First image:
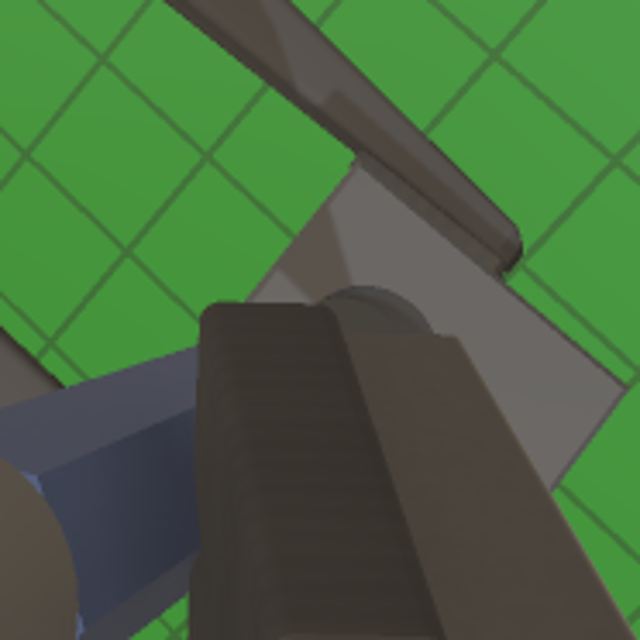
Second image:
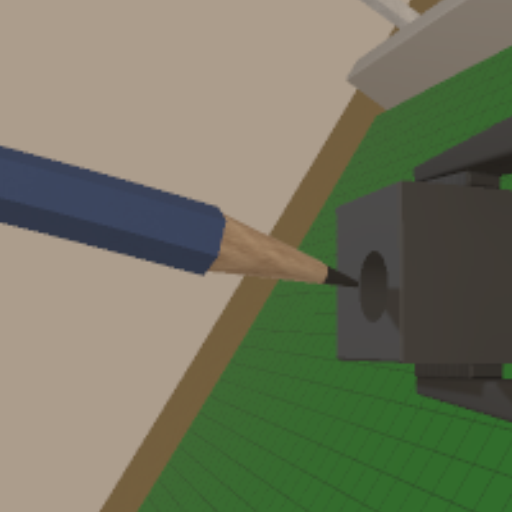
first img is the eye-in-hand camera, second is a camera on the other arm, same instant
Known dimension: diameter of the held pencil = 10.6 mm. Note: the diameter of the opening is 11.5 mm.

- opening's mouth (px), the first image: (367, 361)
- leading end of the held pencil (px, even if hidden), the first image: (368, 365)
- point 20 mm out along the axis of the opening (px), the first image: (391, 359)
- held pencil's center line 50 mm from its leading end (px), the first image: (229, 439)
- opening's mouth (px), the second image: (373, 286)
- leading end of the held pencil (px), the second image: (356, 284)
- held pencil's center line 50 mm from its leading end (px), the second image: (49, 196)
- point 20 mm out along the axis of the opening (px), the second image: (252, 283)
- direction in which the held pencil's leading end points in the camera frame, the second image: [0.93, 0.22, 0.29]
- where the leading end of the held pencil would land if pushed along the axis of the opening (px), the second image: (373, 284)
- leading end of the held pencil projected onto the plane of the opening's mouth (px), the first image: (365, 365)
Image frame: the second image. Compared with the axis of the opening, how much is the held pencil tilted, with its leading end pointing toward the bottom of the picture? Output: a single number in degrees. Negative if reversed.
13
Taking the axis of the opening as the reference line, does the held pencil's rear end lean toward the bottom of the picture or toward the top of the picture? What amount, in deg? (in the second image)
up, 13°
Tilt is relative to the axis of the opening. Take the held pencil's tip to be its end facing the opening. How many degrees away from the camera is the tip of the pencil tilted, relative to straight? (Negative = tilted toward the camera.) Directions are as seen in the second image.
6°
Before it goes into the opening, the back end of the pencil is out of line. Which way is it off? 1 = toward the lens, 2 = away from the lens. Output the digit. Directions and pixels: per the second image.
1
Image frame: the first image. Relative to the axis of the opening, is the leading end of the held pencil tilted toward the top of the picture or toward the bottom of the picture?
up
